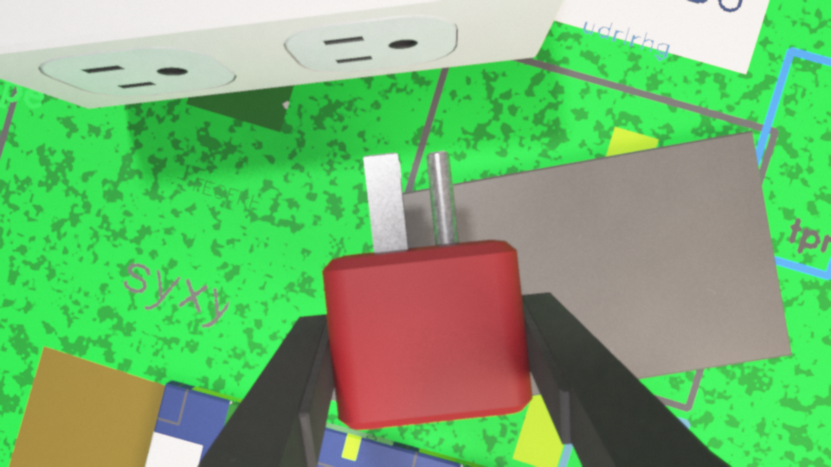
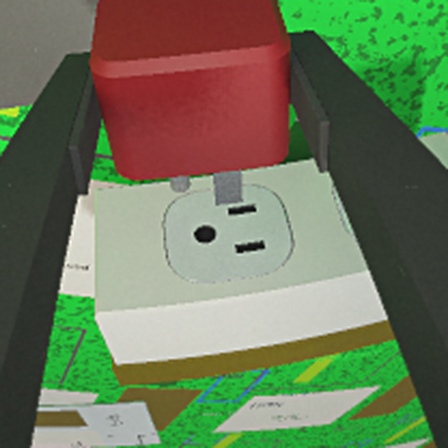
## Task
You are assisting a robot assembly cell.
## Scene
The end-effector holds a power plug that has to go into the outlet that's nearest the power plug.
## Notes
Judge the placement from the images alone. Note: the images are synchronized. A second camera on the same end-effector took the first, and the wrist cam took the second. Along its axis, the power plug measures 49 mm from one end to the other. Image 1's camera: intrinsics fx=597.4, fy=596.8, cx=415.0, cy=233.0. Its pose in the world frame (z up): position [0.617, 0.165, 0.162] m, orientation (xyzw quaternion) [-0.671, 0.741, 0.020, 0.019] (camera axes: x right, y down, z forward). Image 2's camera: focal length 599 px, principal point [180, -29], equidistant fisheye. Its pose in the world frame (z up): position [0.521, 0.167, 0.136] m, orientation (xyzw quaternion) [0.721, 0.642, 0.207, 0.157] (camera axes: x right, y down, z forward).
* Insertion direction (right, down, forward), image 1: [-0.10, -1.00, 0.00]
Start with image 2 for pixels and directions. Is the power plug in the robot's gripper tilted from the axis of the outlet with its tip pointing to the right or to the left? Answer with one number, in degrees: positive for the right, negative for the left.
0
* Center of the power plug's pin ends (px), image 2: [205, 184]
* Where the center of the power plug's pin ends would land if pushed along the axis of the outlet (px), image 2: [210, 236]
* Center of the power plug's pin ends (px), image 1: [408, 155]
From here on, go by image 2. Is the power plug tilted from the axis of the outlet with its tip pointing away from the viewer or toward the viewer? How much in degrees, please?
0°
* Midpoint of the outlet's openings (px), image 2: [227, 231]
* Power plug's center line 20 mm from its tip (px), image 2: [198, 125]
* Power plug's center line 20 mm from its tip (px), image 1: [418, 255]
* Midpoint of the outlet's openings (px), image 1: [374, 47]
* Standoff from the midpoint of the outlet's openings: 23 mm
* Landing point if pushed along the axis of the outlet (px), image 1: [396, 43]
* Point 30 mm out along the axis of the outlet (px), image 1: [389, 195]
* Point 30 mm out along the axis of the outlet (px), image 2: [222, 157]
